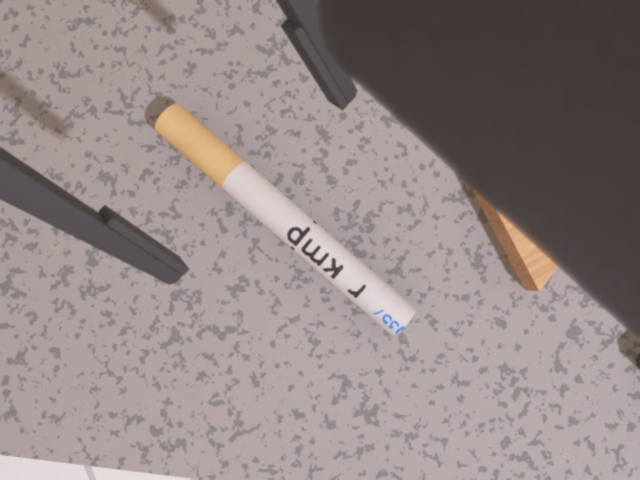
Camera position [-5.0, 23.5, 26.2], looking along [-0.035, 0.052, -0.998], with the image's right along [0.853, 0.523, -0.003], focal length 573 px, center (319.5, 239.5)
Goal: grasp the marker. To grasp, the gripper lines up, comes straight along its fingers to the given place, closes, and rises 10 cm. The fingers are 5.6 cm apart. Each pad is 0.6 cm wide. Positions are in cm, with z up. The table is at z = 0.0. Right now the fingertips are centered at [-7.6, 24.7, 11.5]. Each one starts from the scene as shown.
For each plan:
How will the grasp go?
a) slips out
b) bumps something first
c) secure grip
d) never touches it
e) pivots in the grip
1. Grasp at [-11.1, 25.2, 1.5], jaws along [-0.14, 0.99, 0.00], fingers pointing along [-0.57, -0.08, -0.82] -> a
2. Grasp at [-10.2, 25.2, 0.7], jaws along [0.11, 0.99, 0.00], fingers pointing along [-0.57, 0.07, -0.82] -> c
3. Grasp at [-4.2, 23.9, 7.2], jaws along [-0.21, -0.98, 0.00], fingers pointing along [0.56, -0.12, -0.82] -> d
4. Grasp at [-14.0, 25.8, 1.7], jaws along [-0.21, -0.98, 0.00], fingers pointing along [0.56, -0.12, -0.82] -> a
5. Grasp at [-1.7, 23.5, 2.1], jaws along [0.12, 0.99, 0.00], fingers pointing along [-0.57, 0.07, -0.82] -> d
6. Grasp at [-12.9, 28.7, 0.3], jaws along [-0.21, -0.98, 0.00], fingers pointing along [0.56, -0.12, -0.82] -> b
